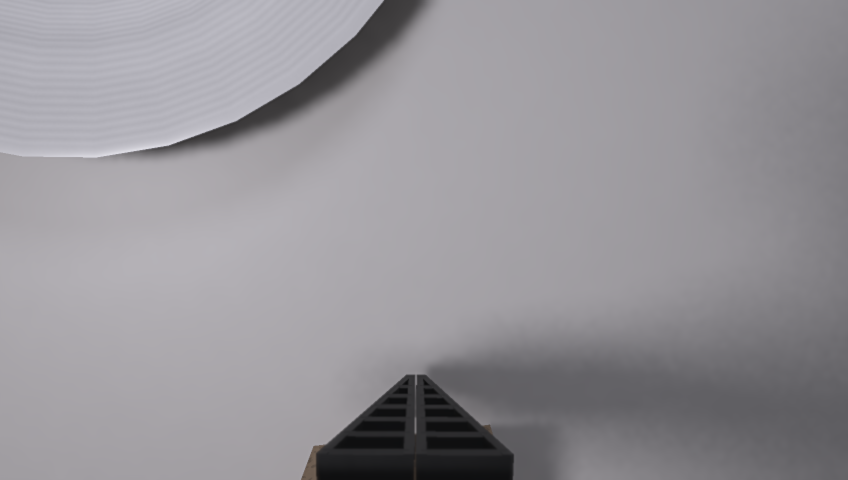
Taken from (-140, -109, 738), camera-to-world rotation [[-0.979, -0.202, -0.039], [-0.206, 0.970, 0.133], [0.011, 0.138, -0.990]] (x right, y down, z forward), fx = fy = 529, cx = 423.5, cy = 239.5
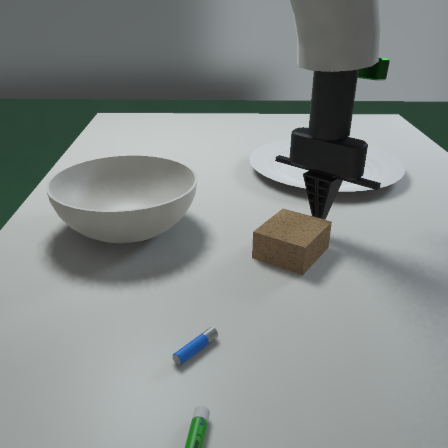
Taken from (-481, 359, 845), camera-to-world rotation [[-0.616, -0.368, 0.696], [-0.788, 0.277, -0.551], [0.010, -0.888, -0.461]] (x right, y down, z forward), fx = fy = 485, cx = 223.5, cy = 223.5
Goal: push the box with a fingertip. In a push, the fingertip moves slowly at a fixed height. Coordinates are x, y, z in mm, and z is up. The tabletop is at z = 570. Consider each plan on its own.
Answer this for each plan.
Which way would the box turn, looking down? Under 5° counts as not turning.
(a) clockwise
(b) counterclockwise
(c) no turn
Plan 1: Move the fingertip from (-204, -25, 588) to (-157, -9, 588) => b
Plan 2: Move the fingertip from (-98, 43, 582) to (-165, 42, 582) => b
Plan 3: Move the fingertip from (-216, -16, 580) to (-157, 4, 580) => b
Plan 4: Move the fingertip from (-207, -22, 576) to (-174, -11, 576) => b
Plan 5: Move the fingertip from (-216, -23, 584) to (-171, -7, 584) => b
